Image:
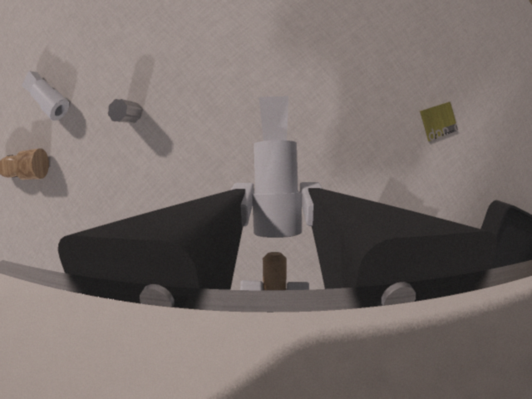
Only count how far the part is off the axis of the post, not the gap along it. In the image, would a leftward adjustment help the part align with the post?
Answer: Yes
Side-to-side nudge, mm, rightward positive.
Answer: -1.5 mm
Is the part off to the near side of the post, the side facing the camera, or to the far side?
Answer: far
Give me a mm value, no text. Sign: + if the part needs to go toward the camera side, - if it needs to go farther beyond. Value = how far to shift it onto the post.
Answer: 2.5
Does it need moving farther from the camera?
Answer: No.
